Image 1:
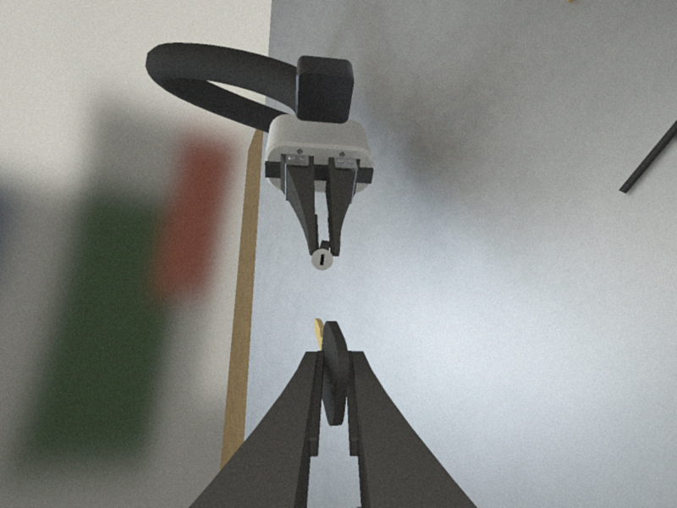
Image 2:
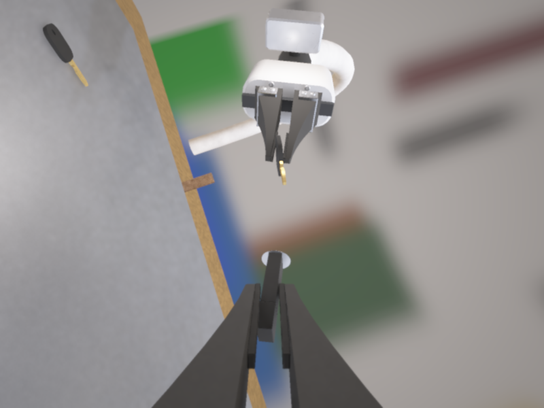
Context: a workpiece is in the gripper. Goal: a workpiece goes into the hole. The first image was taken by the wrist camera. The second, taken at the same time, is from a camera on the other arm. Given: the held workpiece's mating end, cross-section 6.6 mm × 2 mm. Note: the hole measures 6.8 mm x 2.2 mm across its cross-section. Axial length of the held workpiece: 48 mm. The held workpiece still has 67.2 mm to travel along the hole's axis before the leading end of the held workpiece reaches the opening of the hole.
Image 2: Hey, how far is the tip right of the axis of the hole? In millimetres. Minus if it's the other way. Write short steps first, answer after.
Tip at (284, 183), hole at (276, 260)
Gap along the axis ≈ 67.2 mm
Pushed straight in, it lands at (271, 271)
Its miss has a component of 3.3 px left
Scale that way ≈ 2.25 px/mm
Offset = 3.3 / 2.25 = 1.5 mm
=> -1.5

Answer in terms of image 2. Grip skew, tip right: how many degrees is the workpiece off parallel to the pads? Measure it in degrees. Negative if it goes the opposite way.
11

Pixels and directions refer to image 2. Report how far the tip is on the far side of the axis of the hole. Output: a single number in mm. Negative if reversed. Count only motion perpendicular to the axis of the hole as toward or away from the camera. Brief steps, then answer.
Image 2: tip at (284, 183), hole at (276, 260)
Image 1: tip at (316, 320), hole at (322, 259)
Let g be the gap along the axis, d the offset away from image 2's camera, and s the offset to the right in image 2
s ≈ -1.4 mm
In image 2 it looks 47.9 mm out along the axis: 0.79 g - 0.62 d = 47.9
In image 1 it looks 23.8 mm out along the axis: 0.24 g + 0.93 d + 0.26 s = 23.8
Solving: g = 67.4 mm, d = 8.6 mm
=> 8.6

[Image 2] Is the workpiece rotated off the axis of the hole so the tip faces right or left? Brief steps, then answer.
Tip at (284, 183)
30 mm back along its center line: (279, 159)
If it were straight, that would be at (288, 158)
The difference has a component of 8.6 px left
At about 1.4 px/mm, that's 8.6 / 1.4 = 6.1 mm
Its rear end leans asin(6.1 / 30) = 12° that way, so its tip points right
=> right

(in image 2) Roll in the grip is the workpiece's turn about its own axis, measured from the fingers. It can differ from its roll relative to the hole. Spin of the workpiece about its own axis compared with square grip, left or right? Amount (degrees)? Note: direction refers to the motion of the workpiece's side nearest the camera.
left, 6 degrees

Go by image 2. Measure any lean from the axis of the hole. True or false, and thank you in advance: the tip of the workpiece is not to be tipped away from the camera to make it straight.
False

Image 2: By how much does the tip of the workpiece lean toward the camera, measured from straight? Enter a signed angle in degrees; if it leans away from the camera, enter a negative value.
2°
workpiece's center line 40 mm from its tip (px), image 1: (335, 380)
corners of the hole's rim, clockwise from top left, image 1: (321, 253), (324, 254), (323, 265), (319, 265)
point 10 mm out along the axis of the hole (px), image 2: (278, 243)
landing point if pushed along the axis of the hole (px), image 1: (325, 273)
